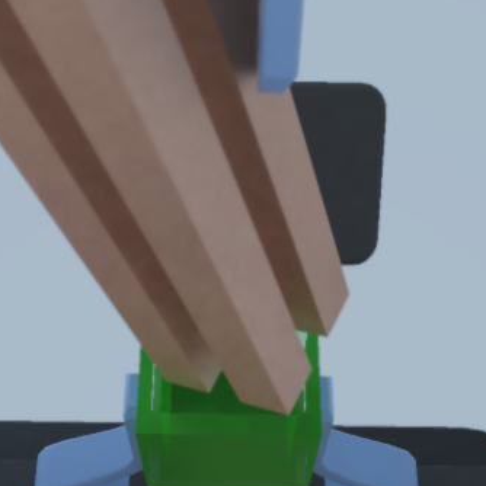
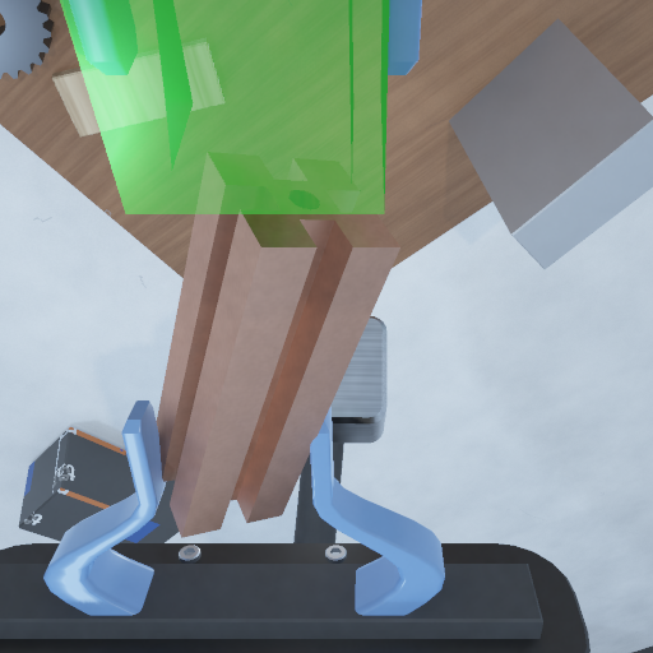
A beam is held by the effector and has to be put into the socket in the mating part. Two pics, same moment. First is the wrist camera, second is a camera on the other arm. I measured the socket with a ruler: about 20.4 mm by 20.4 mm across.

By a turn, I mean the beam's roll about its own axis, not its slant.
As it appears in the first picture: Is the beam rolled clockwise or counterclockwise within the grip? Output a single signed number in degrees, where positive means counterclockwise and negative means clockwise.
-27
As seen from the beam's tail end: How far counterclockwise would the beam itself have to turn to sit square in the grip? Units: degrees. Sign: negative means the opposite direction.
27
